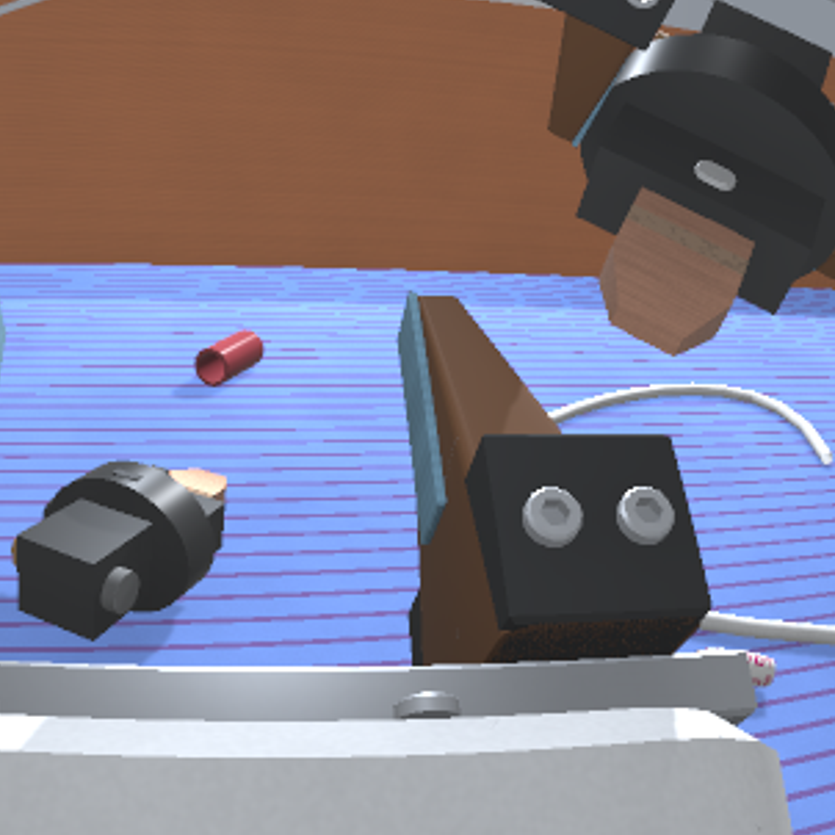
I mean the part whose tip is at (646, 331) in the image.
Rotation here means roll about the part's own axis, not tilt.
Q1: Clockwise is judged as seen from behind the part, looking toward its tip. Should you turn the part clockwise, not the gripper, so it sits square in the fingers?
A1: No
